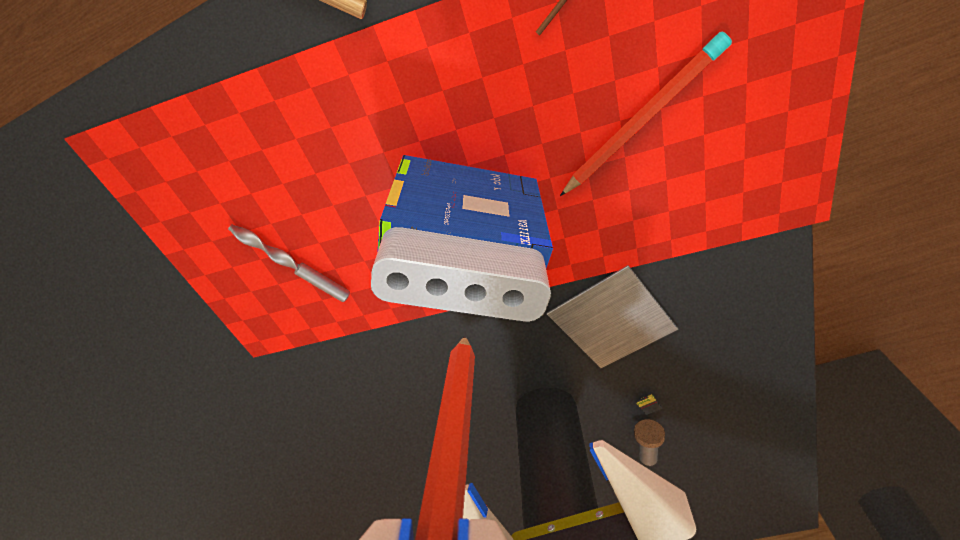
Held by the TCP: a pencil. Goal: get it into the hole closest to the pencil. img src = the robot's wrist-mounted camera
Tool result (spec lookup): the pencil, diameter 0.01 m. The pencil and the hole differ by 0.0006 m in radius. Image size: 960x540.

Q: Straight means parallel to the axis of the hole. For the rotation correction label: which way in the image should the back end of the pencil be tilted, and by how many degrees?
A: Right, 2°

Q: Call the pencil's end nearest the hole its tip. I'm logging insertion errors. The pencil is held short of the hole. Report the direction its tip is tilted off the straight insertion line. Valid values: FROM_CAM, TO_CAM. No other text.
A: FROM_CAM

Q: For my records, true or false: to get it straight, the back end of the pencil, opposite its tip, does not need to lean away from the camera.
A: False

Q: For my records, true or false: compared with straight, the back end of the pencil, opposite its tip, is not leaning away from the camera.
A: True

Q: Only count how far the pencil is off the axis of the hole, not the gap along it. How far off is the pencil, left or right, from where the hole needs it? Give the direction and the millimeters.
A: 4.3 mm left

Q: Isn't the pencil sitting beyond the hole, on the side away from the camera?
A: No

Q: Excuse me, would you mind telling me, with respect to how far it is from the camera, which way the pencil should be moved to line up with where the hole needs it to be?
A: Farther from the camera
